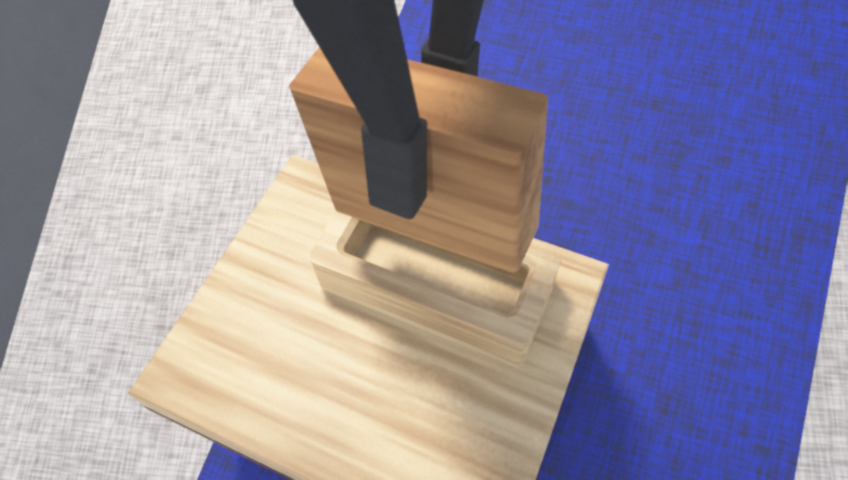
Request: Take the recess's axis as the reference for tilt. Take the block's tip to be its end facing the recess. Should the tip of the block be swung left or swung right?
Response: It should be swung left.
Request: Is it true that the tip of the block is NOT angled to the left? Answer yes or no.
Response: yes
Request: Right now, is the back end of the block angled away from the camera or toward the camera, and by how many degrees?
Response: Away from the camera, 3 degrees
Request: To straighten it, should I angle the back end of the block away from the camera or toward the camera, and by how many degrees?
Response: Toward the camera, 3 degrees
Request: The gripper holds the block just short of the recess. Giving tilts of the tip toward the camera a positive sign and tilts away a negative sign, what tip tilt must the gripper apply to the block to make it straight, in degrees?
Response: -3°
